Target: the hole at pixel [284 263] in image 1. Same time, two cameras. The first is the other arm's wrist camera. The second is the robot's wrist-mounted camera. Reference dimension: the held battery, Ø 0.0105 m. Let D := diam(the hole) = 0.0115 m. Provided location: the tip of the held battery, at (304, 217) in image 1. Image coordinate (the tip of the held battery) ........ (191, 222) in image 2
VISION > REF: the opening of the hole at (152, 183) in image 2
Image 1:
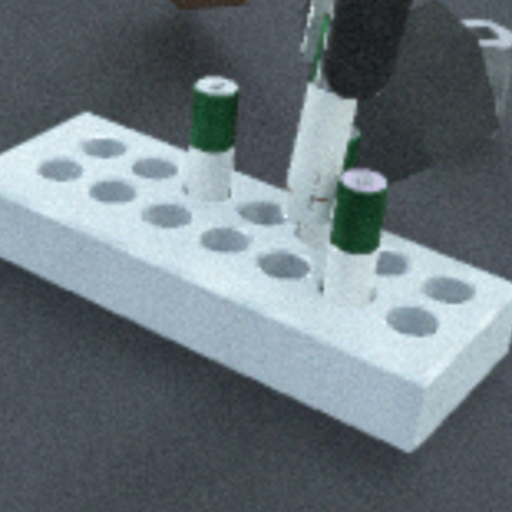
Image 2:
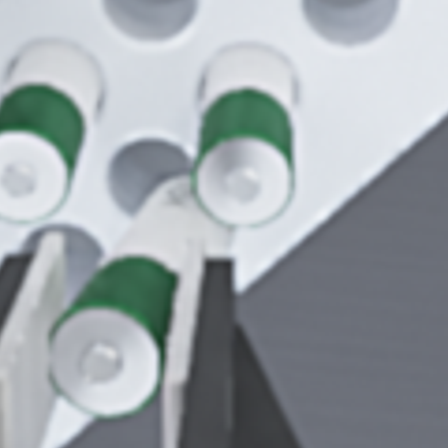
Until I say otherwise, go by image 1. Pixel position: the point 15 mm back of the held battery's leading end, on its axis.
(319, 151)
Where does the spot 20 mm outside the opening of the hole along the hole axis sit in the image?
(294, 183)
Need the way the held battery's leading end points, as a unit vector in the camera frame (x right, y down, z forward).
[-0.19, 0.90, 0.40]
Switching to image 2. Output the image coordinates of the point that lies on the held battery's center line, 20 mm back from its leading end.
(157, 276)
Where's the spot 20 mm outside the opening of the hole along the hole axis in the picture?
(138, 253)
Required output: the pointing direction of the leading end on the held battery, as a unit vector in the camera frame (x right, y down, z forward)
[0.13, -0.32, 0.94]
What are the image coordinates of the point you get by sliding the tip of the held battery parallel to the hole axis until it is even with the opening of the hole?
(198, 171)
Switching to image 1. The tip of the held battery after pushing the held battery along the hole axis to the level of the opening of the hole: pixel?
(297, 276)
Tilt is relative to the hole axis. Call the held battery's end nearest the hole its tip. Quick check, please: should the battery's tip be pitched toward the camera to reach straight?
No
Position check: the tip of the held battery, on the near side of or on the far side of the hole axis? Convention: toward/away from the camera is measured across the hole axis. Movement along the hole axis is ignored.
near side
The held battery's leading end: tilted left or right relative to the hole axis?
left
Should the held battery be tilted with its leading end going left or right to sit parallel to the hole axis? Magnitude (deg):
6° right
